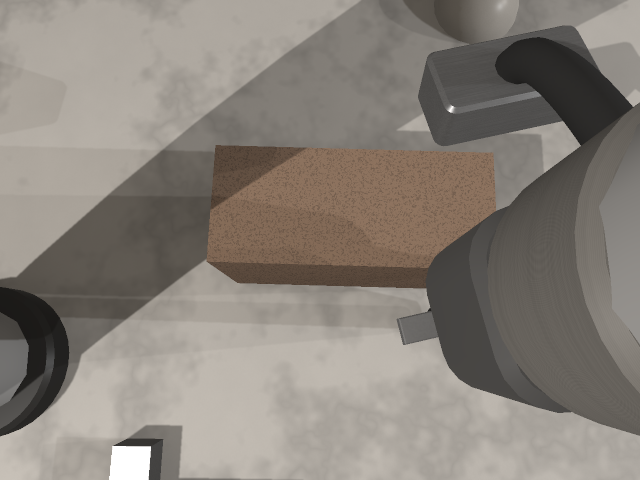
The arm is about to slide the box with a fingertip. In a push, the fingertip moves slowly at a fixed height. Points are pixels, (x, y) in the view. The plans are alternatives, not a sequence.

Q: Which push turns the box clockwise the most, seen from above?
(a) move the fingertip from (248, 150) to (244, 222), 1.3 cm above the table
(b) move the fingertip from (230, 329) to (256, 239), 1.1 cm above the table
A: (b)

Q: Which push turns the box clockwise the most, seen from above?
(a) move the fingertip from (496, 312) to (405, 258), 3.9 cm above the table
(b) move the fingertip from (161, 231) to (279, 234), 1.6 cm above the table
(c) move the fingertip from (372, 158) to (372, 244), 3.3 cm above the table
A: (c)

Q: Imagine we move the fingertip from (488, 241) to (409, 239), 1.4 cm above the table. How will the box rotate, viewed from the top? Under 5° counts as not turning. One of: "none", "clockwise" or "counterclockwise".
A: none

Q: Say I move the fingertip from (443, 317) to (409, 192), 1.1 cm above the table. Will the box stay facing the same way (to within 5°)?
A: No

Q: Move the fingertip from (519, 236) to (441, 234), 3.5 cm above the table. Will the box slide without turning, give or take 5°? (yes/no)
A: yes

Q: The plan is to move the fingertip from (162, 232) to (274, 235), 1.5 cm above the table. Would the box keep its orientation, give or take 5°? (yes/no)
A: yes
